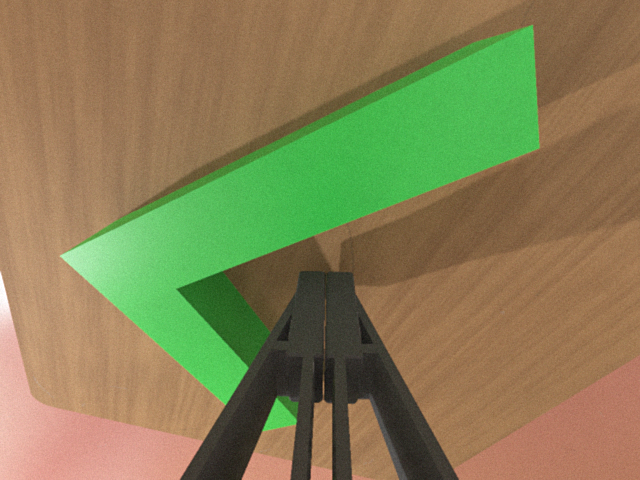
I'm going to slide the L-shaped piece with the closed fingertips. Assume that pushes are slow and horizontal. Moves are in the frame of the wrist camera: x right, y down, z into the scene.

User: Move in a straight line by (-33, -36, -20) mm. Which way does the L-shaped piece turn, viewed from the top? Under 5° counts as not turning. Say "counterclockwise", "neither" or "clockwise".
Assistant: counterclockwise

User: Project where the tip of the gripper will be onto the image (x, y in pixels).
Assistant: (192, 162)

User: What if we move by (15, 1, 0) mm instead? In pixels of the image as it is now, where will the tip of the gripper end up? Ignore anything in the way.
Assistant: (372, 297)

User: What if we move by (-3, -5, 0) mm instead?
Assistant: (317, 277)

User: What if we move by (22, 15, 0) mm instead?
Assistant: (393, 341)
